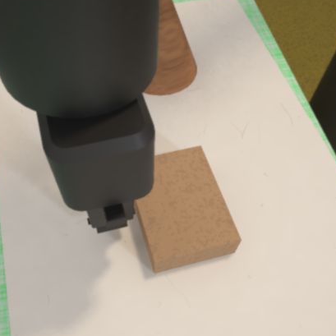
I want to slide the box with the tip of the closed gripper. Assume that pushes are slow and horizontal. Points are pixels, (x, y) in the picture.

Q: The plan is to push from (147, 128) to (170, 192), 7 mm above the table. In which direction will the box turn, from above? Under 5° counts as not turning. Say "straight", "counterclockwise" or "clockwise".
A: straight
